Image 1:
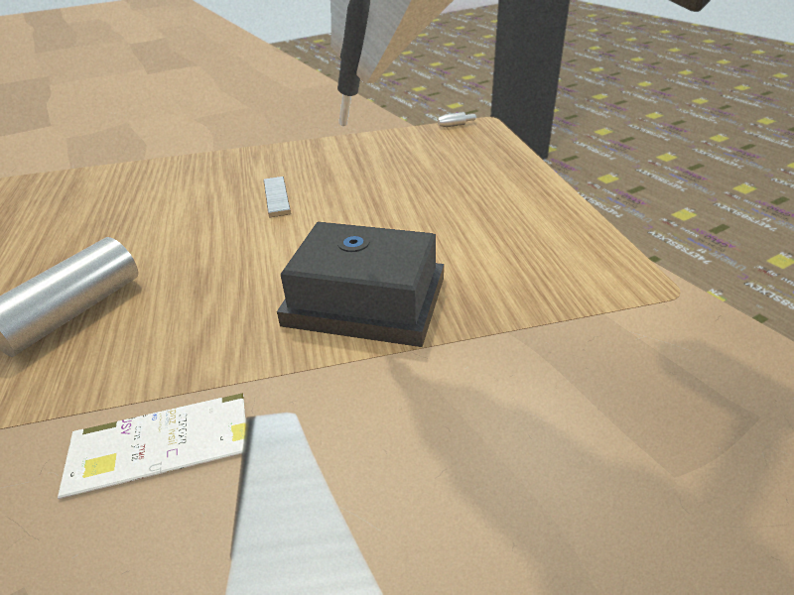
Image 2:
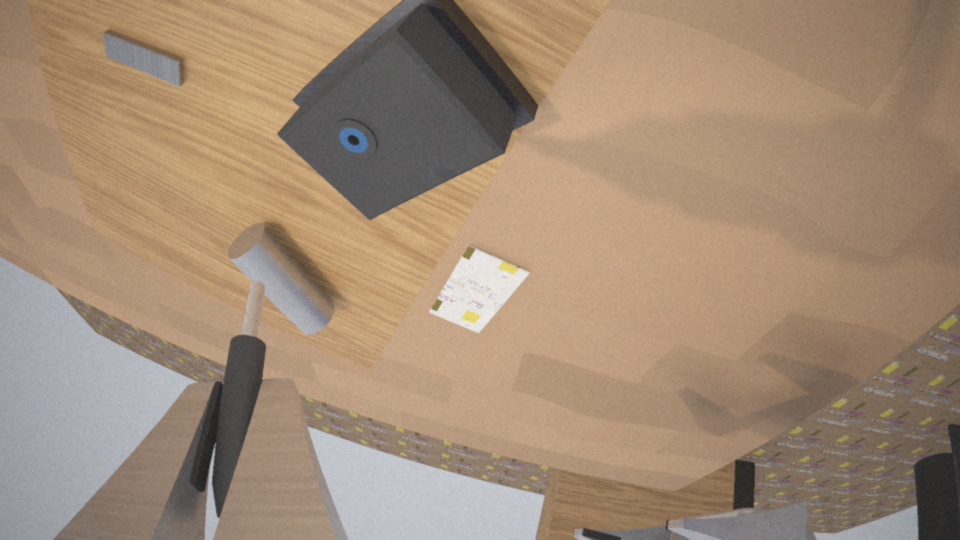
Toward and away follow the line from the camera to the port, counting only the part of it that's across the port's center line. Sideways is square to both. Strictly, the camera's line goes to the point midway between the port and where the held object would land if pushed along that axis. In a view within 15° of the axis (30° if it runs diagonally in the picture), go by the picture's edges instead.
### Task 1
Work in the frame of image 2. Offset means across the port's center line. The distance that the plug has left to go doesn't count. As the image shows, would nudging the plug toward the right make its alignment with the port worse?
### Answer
No
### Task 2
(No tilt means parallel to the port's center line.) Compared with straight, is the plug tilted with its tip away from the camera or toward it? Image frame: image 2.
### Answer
It's tilted with its tip away from the camera.
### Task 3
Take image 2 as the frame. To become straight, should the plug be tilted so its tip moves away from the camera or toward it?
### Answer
It should be tilted so its tip moves toward the camera.
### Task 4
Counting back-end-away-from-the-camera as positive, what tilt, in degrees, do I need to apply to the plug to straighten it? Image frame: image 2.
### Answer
14 degrees
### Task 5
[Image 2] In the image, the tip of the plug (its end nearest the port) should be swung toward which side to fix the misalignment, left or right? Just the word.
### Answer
right
